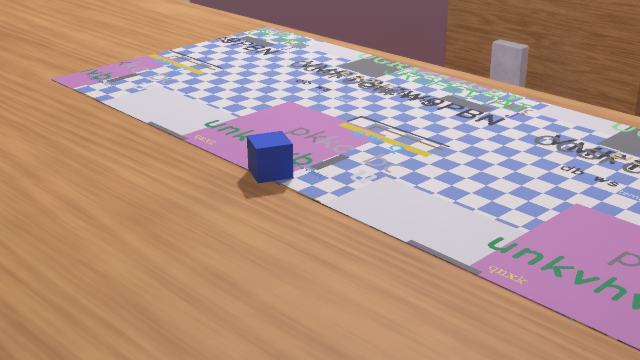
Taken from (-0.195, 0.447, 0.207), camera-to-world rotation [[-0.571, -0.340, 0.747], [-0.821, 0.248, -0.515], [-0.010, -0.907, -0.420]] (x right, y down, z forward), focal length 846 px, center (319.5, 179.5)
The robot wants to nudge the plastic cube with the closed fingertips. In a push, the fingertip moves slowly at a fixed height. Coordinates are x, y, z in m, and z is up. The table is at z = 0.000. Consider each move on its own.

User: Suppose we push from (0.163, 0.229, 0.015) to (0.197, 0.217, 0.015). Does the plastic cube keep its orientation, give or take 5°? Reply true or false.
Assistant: false

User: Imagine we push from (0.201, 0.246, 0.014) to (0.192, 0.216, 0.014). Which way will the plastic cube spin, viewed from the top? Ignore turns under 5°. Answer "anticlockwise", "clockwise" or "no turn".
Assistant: anticlockwise

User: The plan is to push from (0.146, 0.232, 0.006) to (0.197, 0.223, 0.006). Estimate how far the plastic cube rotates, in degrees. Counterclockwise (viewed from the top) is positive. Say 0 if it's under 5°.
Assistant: -53

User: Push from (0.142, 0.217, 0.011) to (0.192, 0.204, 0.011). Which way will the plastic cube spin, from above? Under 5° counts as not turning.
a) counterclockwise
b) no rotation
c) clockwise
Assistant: a

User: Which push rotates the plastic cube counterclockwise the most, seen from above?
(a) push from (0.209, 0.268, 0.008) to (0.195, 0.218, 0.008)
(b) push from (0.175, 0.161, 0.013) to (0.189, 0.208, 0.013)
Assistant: (a)

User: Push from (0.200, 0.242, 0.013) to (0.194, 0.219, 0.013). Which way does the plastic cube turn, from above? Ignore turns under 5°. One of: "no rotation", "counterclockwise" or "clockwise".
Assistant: counterclockwise

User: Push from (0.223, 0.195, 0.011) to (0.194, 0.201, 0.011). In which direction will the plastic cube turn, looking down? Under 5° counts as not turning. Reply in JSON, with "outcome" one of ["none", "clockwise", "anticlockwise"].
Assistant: {"outcome": "clockwise"}

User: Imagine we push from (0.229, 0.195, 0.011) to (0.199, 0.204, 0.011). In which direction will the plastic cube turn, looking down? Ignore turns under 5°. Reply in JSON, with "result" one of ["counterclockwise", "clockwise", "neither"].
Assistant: {"result": "clockwise"}
